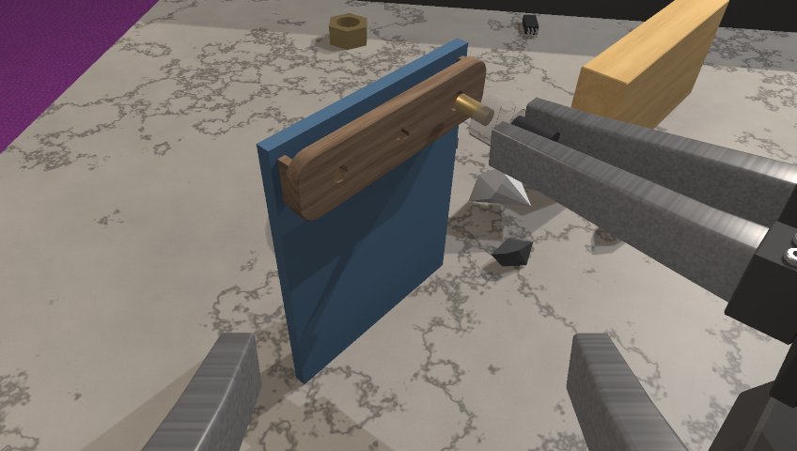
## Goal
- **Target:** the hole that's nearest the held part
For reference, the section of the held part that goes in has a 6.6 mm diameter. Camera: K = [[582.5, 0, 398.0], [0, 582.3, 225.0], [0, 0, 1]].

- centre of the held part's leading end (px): (458, 101)
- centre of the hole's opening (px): (457, 100)
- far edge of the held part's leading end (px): (462, 102)
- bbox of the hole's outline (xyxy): [451, 91, 463, 109]
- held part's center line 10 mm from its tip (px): (480, 113)
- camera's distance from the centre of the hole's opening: 23.2 cm
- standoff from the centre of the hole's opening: 2.7 mm
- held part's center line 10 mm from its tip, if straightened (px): (480, 111)
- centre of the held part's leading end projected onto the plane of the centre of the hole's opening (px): (453, 98)
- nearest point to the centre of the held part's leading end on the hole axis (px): (462, 103)

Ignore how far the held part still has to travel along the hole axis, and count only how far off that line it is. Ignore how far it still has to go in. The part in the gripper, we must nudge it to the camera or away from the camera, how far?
Away from the camera, 3.6 mm.

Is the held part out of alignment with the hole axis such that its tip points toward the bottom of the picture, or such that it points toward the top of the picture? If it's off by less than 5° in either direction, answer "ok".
ok

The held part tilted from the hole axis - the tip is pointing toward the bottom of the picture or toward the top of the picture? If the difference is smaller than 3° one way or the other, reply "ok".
up

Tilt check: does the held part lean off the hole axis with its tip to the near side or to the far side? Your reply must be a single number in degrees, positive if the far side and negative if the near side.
-6
